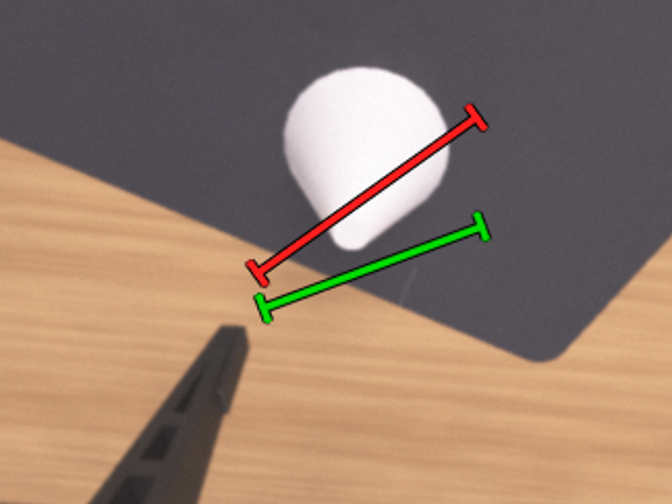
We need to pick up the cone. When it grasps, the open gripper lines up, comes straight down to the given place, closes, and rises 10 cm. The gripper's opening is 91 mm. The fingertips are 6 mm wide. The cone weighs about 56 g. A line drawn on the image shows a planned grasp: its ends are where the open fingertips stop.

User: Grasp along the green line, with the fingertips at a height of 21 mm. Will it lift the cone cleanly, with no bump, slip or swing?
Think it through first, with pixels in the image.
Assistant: Open fingertips: [263, 308] and [481, 226]
Way in: clear.
Between the pads: nothing. They close 11 mm to the side of it.
Answer: No
